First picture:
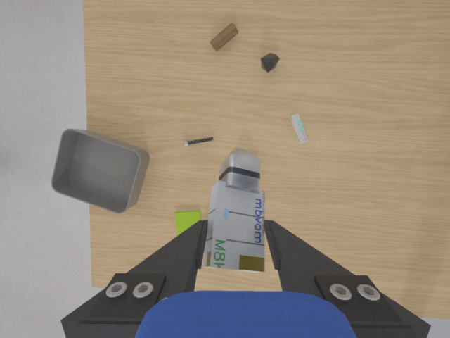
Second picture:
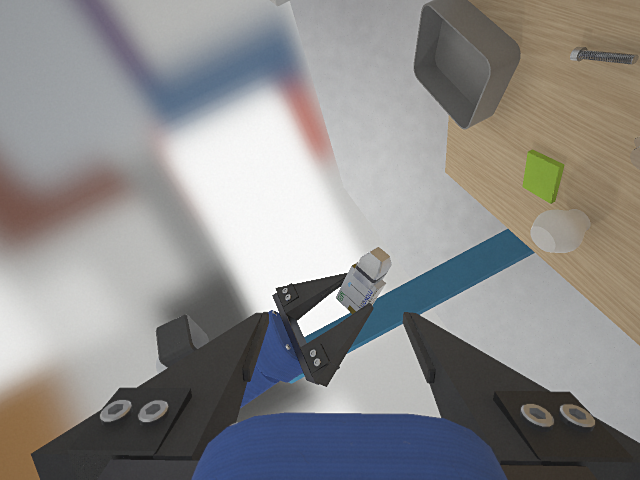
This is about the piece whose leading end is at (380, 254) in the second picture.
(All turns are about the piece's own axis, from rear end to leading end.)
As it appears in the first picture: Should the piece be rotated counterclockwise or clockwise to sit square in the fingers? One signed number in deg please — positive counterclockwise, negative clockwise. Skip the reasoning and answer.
22
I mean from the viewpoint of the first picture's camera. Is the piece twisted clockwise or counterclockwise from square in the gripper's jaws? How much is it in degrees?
clockwise, 22°
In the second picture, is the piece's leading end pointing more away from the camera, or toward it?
toward
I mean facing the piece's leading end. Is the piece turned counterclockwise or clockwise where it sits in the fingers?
counterclockwise
